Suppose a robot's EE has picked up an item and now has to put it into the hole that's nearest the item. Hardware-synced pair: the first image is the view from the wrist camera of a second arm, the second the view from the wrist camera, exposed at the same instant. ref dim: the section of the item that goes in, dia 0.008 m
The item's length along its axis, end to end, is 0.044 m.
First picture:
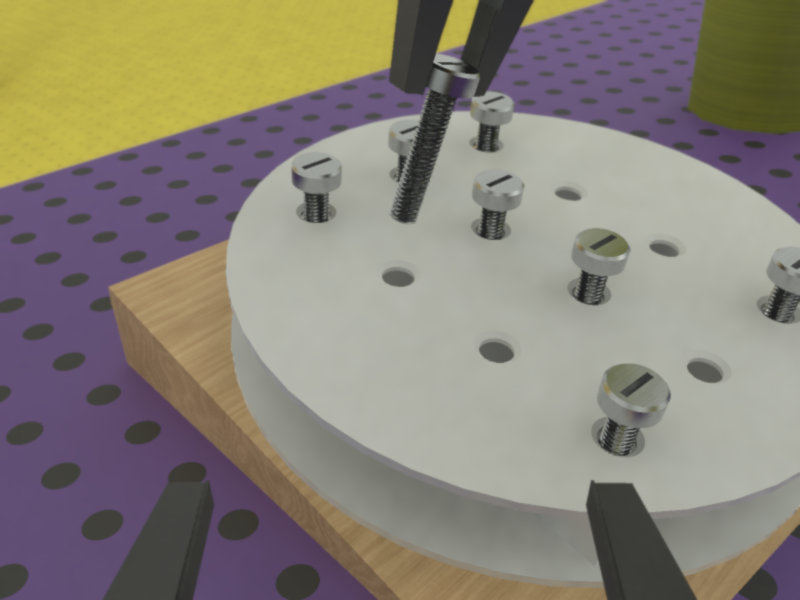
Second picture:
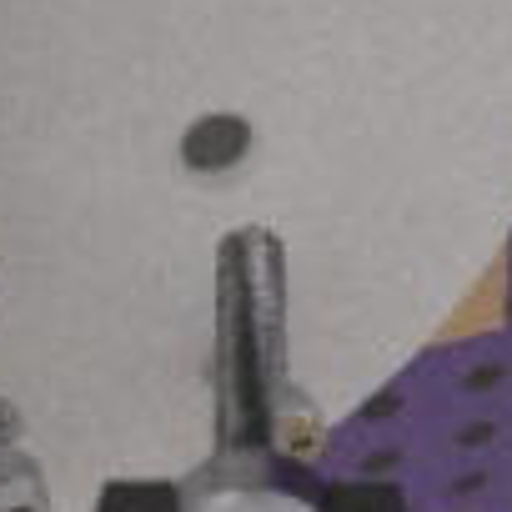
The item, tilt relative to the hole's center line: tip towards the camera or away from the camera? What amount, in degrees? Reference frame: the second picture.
Away, 5 degrees

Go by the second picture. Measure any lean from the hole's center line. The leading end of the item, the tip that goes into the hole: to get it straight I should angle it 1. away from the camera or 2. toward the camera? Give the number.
2

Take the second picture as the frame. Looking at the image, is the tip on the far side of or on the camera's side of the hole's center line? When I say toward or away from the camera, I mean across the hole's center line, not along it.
Far side

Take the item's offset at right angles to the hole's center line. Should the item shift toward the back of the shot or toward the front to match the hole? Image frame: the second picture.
Toward the front

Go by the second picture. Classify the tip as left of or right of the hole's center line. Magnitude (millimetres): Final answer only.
Left, 1.0 mm

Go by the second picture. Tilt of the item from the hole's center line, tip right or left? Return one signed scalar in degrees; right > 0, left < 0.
14

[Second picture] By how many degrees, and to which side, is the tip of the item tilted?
14° to the right
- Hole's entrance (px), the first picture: [398, 273]
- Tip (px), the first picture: [402, 217]
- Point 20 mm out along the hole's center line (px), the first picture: [404, 214]
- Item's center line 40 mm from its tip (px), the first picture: [448, 77]
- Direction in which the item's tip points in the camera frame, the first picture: [-0.28, 0.83, 0.49]
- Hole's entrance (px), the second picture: [219, 151]
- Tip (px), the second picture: [250, 249]
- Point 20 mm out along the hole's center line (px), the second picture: [260, 251]
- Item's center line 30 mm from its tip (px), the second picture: [250, 441]
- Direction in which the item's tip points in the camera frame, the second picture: [0.00, -0.60, 0.80]
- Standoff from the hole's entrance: 18.0 mm
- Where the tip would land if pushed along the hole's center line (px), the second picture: [214, 160]
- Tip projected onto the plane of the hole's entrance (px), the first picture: [397, 270]
